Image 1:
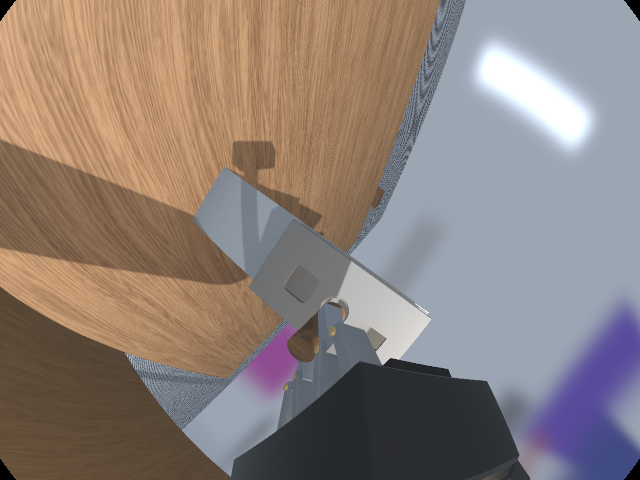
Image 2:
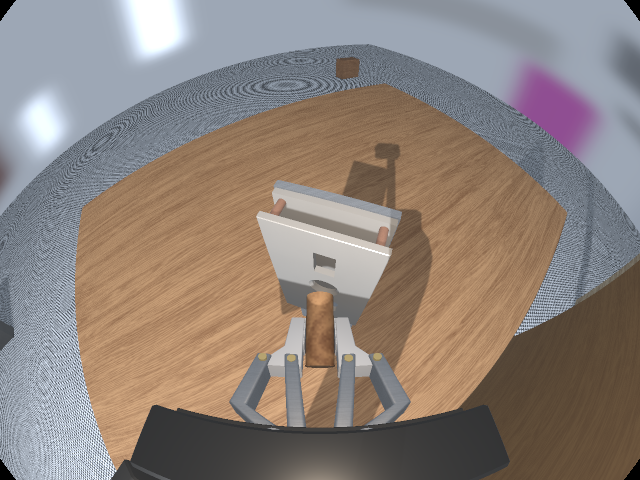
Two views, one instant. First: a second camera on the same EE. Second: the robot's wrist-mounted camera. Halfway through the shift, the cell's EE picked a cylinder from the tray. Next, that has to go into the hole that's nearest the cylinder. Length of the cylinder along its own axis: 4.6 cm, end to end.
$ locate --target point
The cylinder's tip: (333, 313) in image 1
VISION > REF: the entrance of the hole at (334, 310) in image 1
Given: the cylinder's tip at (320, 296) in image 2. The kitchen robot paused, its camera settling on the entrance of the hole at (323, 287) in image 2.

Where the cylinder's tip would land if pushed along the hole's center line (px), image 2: (323, 287)
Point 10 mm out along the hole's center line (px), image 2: (318, 301)
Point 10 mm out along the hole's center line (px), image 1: (331, 313)
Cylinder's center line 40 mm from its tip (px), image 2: (320, 357)
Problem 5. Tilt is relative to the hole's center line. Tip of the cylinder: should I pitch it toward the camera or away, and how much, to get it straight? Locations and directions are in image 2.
Toward, 4°
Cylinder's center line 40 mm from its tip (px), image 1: (305, 344)
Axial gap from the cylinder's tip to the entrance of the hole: 0.007 m
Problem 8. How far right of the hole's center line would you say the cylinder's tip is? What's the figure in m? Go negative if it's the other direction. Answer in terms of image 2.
0.000
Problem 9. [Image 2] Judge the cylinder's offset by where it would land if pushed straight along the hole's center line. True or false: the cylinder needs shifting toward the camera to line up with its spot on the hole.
False
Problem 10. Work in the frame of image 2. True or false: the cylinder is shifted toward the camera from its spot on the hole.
True
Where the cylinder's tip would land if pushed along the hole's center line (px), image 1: (335, 311)
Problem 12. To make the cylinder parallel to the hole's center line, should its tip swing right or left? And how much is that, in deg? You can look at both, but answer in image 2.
Right, 19°
